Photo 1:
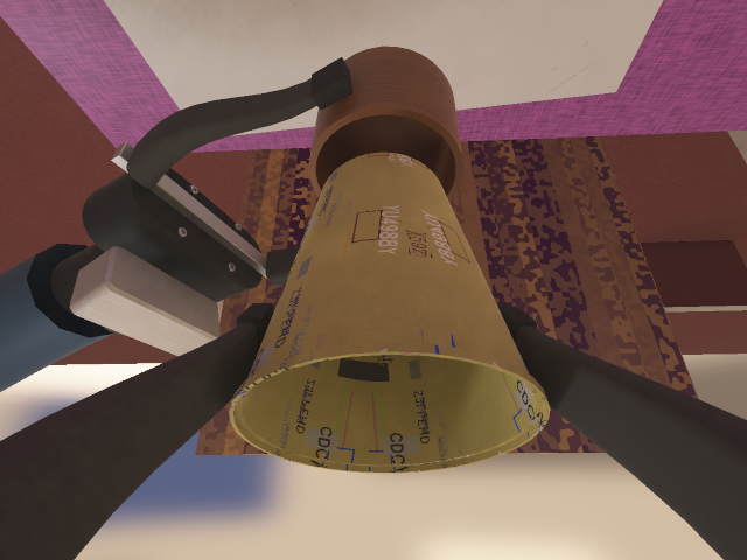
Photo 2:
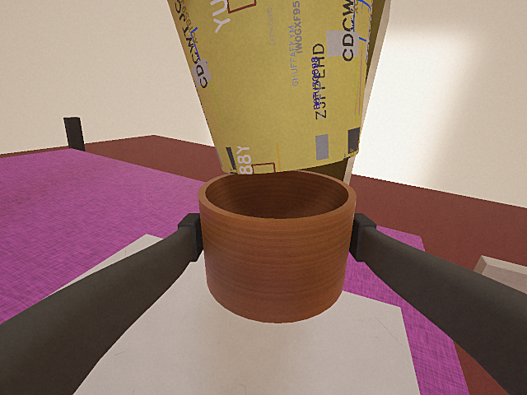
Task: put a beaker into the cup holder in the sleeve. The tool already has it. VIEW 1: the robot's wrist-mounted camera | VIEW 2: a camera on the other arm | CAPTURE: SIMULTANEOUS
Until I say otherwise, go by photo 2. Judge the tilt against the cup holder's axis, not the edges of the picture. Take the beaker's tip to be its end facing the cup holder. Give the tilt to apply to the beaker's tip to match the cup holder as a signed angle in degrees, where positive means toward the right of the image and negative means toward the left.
-9°
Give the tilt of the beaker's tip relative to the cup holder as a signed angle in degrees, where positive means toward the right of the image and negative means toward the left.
+9°
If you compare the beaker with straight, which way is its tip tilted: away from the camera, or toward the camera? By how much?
Toward the camera, 5 degrees
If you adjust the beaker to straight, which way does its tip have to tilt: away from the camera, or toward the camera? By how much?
Away from the camera, 5 degrees
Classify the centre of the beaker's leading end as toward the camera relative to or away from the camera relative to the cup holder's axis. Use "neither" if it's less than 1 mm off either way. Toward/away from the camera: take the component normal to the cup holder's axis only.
toward
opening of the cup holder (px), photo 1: (385, 178)
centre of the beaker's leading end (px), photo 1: (382, 210)
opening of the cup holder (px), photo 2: (276, 188)
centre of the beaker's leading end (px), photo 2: (288, 158)
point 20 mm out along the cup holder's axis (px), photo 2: (277, 142)
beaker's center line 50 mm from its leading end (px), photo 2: (271, 18)
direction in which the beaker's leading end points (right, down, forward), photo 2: [0.14, 0.95, 0.28]
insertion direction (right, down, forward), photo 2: [0.00, 0.93, 0.38]
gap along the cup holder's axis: 14 mm
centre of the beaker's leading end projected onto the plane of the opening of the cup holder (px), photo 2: (286, 190)
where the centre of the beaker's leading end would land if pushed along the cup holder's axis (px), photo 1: (382, 187)
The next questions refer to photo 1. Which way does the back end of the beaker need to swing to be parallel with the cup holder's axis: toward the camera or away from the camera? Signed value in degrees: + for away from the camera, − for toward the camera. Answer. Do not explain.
10
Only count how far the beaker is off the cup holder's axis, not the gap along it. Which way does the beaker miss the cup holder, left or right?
left
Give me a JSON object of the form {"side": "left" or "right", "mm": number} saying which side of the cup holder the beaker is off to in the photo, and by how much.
{"side": "left", "mm": 1}
